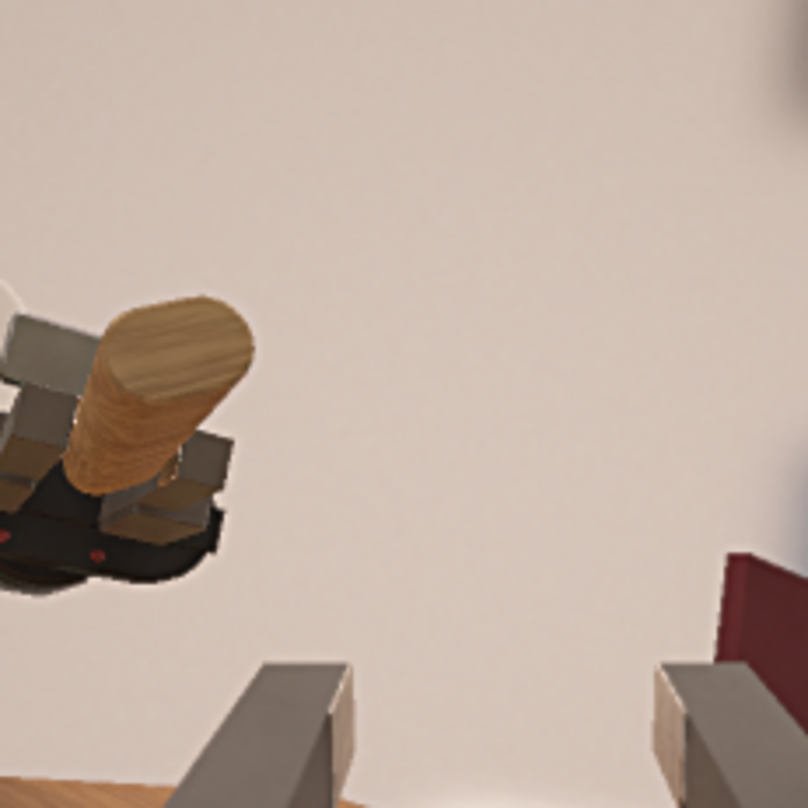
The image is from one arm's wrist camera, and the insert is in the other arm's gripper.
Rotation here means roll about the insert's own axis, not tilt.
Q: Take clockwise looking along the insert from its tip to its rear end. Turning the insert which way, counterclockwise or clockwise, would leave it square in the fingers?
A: Clockwise

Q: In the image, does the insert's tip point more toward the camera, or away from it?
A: Toward

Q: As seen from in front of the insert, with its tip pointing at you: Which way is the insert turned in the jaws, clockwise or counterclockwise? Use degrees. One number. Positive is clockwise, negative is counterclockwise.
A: -31
